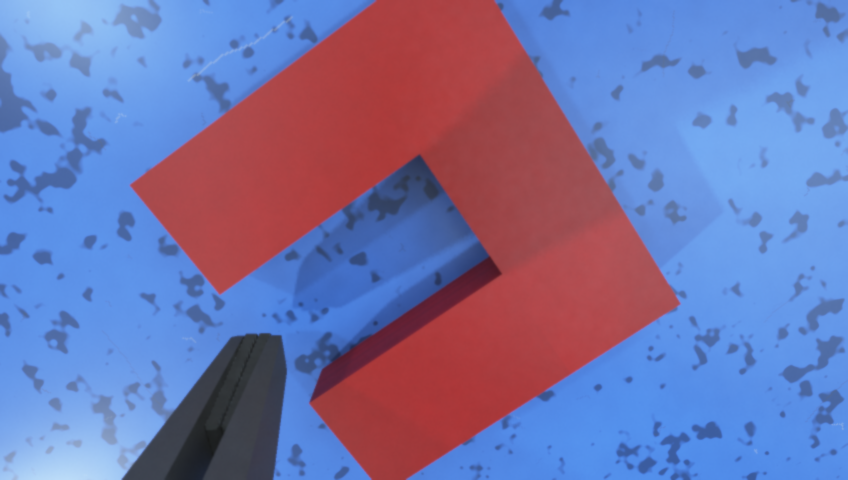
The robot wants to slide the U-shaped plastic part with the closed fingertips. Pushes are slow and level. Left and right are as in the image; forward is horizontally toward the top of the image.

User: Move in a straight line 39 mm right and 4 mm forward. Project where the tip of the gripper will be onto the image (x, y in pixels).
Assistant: [454, 327]

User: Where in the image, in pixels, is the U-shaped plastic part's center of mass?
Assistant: [430, 228]

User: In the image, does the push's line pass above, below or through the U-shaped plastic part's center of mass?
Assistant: Below it

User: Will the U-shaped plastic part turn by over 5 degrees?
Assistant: Yes
